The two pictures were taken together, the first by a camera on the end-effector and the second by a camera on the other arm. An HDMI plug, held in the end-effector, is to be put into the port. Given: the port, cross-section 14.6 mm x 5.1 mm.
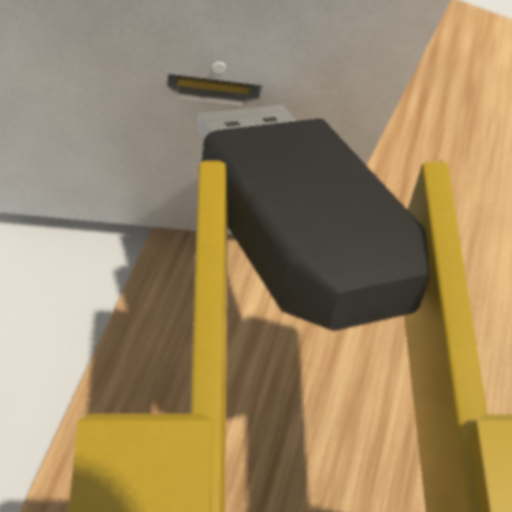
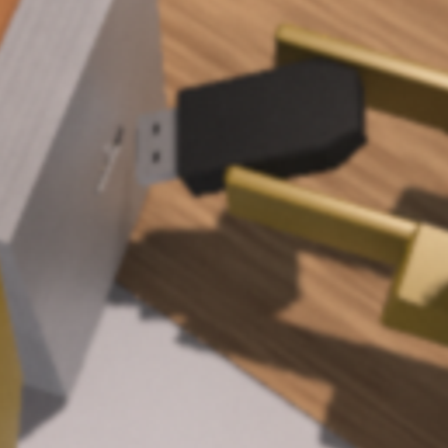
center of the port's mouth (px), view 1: (213, 90)
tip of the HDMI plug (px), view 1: (238, 120)
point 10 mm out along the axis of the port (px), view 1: (212, 140)
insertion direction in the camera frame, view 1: [-0.01, -0.84, 0.55]
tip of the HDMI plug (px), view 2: (140, 153)
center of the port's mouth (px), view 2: (109, 162)
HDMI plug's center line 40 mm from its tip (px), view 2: (345, 110)
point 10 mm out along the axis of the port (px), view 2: (159, 177)
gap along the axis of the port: 5 mm
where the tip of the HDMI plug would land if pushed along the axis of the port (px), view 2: (117, 146)
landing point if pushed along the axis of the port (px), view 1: (238, 98)
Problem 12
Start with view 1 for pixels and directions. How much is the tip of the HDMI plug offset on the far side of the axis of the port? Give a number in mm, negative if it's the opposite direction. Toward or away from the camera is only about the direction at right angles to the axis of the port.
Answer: 2
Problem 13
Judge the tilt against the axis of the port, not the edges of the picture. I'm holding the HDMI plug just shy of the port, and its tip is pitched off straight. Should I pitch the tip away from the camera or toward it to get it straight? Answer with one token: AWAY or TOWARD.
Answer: TOWARD
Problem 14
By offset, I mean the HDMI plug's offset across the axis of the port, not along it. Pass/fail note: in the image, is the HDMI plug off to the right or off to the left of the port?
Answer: Off to the right
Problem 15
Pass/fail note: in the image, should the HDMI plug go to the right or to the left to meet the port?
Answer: To the left
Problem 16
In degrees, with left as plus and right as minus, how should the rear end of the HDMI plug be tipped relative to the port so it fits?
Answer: +22°
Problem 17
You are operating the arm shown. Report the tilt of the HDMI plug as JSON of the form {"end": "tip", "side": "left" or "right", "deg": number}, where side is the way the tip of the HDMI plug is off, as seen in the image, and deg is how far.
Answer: {"end": "tip", "side": "left", "deg": 22}
